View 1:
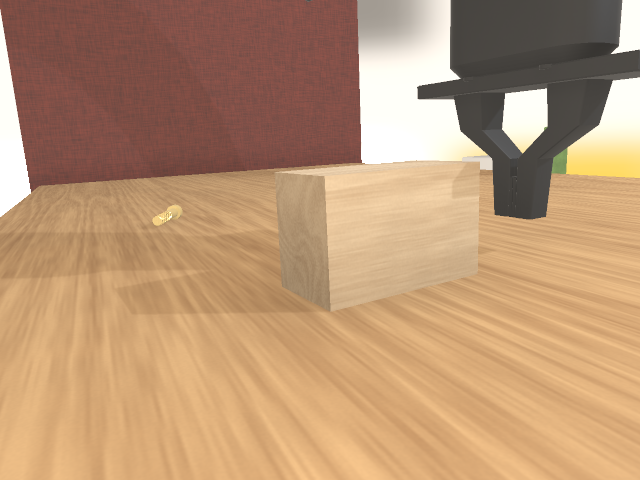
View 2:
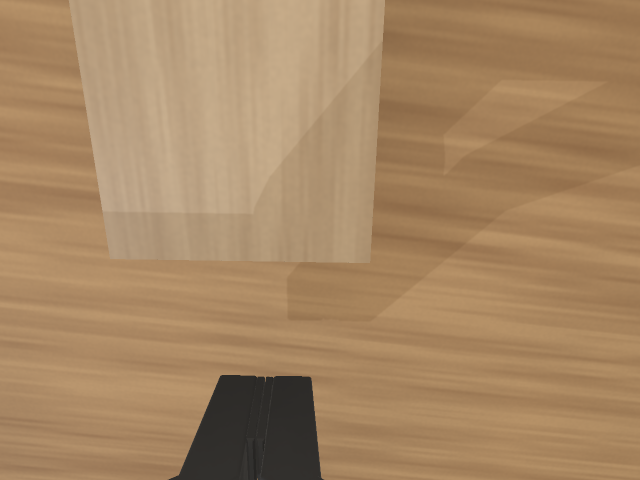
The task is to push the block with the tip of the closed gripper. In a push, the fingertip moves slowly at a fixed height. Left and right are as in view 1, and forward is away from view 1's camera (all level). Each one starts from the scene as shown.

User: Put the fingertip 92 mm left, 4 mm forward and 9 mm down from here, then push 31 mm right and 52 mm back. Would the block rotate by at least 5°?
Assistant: Yes

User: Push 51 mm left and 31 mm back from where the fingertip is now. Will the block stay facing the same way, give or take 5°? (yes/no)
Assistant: yes

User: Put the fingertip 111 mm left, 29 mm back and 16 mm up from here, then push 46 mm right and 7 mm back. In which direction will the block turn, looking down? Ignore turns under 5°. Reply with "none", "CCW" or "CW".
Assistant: CCW

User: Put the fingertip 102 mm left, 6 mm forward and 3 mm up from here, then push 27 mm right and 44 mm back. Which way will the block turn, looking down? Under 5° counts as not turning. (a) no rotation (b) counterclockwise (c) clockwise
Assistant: b

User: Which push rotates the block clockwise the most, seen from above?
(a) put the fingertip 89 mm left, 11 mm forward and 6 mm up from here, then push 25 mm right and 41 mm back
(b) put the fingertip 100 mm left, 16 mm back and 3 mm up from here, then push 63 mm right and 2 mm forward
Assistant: (b)

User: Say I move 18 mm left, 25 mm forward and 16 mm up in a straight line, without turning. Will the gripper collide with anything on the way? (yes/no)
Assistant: no

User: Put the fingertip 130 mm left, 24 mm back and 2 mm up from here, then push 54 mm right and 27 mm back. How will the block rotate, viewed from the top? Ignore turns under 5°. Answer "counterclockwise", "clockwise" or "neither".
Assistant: counterclockwise

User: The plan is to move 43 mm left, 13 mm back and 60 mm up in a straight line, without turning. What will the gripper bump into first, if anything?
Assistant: Nothing

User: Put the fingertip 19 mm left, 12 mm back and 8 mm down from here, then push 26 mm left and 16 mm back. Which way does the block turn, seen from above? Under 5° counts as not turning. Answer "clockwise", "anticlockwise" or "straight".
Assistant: straight

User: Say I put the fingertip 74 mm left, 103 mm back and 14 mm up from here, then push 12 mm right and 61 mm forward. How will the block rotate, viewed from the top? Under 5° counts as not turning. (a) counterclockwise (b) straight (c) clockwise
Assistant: c
